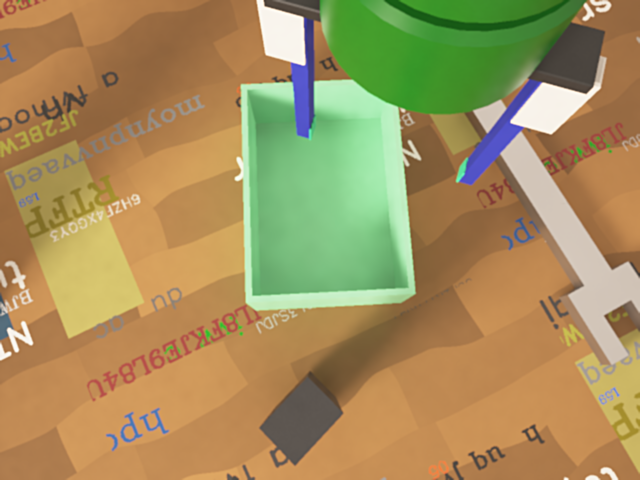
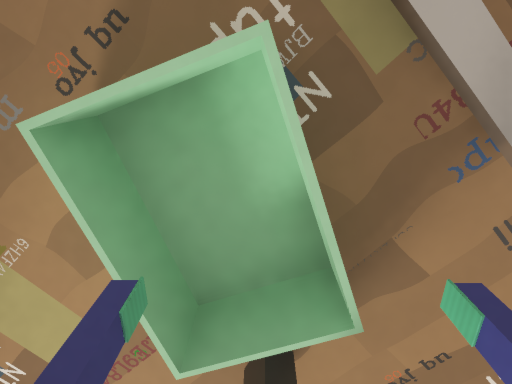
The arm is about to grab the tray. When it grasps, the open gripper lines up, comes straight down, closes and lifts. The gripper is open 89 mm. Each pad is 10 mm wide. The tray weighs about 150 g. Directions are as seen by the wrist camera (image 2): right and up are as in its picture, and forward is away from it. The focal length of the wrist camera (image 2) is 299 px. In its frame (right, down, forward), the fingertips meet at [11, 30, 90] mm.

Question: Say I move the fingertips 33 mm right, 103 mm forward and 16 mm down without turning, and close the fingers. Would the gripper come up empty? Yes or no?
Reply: No
